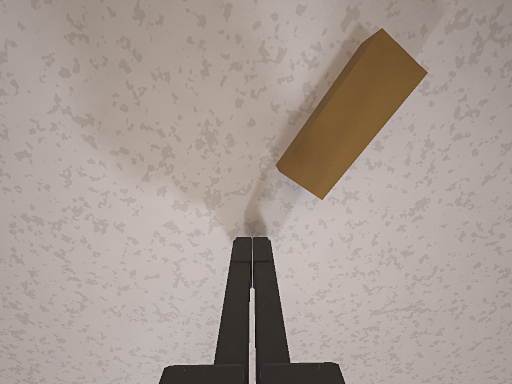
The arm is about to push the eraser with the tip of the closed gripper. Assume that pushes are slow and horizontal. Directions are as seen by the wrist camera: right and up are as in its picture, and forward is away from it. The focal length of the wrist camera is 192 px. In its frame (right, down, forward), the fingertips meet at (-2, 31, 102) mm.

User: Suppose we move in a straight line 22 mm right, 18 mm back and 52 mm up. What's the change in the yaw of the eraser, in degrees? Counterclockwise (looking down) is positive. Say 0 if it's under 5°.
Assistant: -13
